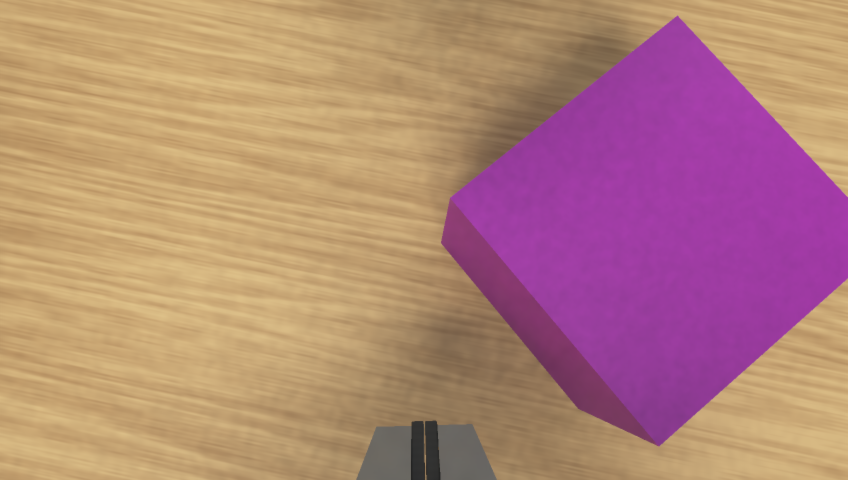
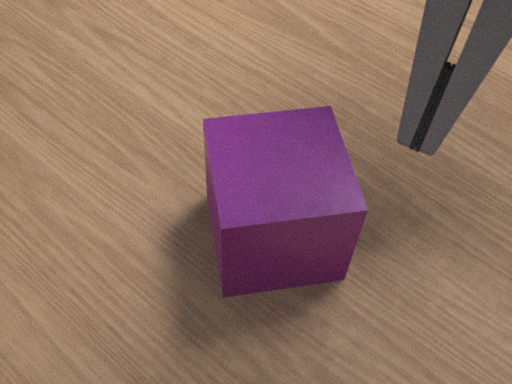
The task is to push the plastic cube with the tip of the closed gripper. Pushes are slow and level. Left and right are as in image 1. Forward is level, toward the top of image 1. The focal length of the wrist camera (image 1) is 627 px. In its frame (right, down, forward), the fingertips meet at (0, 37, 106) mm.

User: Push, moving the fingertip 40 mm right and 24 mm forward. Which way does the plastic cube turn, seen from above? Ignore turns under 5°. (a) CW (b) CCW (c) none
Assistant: b

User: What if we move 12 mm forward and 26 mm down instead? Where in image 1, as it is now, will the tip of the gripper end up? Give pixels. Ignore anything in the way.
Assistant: (424, 375)
